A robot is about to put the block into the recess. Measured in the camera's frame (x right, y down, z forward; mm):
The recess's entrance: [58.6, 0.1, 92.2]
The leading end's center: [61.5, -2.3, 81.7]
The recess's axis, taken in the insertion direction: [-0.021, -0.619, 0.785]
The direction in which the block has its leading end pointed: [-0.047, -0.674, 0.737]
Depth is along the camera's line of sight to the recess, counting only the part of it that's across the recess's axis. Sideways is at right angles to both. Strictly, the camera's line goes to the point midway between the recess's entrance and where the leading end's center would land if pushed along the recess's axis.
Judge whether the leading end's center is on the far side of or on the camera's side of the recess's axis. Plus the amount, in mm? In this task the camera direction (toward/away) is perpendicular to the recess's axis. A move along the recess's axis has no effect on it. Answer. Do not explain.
camera's side, 3.4 mm

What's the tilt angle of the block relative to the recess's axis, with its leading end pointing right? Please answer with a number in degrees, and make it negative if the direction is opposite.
2

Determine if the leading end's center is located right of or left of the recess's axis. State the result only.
right

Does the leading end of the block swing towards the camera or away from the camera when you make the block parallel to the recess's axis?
away
